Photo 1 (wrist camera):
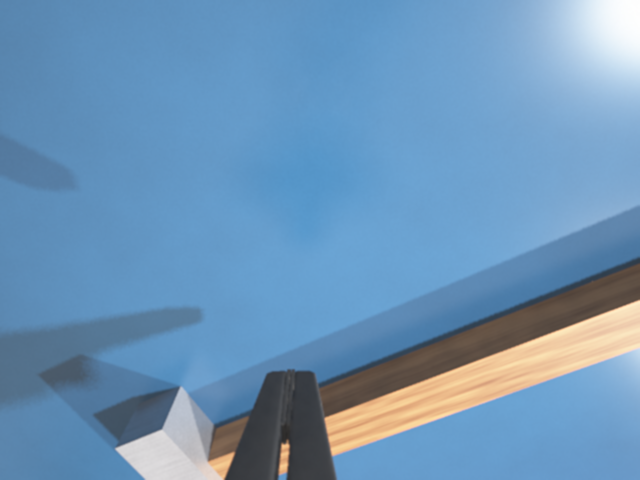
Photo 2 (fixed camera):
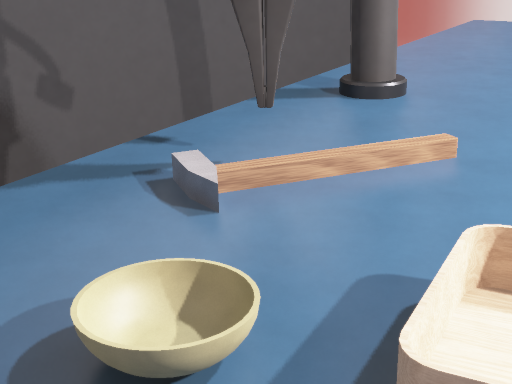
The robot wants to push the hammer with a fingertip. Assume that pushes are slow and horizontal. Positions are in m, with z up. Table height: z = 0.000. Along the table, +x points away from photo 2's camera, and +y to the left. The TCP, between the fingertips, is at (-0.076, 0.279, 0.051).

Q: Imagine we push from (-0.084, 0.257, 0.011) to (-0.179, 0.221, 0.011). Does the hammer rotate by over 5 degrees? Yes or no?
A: Yes
